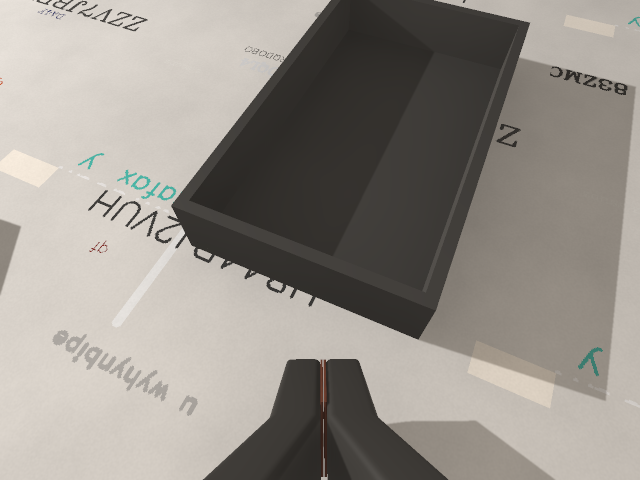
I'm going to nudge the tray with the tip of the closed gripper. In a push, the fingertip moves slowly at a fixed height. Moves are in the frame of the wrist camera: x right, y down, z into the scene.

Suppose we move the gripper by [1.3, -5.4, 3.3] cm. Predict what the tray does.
It slides along with almost no turn.

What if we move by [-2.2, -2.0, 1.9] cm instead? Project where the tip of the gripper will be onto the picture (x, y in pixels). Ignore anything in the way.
[254, 309]

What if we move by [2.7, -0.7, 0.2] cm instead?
[420, 365]
